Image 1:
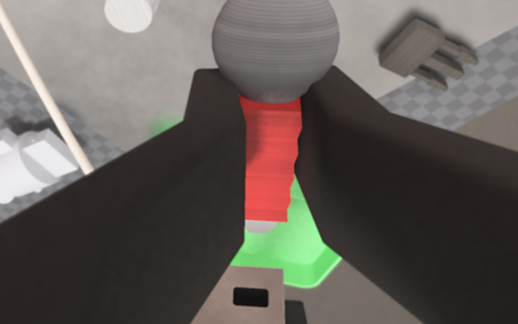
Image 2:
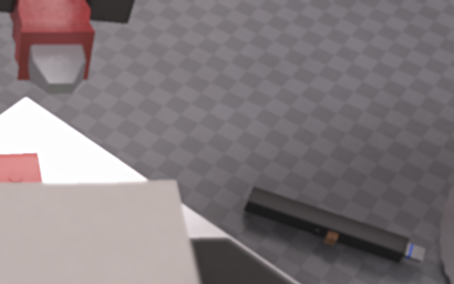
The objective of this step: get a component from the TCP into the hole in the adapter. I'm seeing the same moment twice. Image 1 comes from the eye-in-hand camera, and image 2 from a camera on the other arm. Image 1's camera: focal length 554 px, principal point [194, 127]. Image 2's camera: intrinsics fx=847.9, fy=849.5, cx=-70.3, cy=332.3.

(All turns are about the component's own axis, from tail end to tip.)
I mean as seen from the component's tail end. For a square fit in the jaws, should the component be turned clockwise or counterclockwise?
Counterclockwise

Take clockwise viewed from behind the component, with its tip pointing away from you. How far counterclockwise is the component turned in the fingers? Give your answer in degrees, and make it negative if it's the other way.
-6.4

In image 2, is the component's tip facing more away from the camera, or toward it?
Toward

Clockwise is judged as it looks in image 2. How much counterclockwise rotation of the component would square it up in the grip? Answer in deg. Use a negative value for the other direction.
-6.4

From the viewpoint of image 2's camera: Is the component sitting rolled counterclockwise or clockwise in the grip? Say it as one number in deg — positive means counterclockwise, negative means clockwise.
6.4
